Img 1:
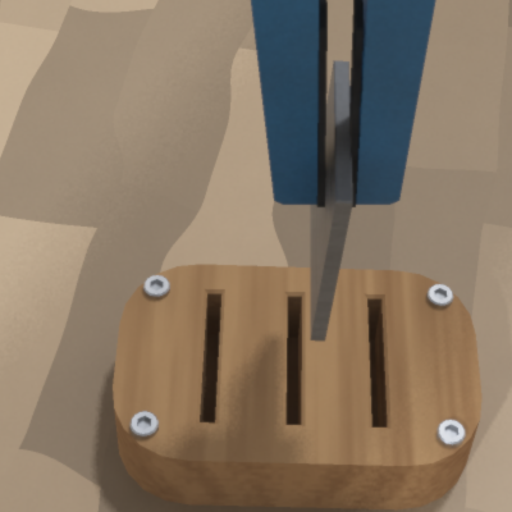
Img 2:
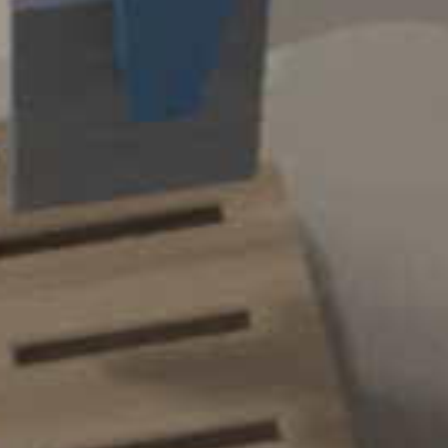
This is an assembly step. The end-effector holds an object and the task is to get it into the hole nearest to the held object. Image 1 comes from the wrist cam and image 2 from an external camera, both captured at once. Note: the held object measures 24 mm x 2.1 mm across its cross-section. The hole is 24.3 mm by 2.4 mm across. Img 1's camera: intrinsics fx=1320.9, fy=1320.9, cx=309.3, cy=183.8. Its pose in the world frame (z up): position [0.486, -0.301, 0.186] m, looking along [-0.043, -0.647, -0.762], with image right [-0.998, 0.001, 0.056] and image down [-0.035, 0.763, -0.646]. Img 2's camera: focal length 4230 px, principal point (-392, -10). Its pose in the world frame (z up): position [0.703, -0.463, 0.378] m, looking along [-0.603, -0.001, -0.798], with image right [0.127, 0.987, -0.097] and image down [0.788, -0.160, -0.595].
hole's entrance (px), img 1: (294, 356)
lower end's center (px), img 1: (317, 271)
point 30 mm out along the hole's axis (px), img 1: (304, 241)
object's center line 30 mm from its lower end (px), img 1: (341, 138)
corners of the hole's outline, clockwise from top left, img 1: (287, 294), (302, 294), (301, 423), (286, 423)
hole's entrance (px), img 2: (133, 335)
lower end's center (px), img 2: (133, 189)
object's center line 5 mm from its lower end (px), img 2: (134, 158)
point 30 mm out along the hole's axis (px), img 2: (133, 171)
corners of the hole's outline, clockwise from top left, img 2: (13, 344), (248, 306), (253, 326), (17, 364)
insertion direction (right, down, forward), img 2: [0.10, 0.59, 0.80]
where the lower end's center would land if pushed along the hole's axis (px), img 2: (133, 316)
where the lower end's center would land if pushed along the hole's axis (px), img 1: (308, 359)
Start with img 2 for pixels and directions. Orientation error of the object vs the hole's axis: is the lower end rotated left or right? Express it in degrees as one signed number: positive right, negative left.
-1
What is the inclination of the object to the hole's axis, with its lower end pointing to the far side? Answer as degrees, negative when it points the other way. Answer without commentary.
-3
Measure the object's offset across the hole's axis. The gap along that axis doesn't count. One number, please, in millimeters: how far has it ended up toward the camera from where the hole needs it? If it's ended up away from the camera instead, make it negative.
-2 mm
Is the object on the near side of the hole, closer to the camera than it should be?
No
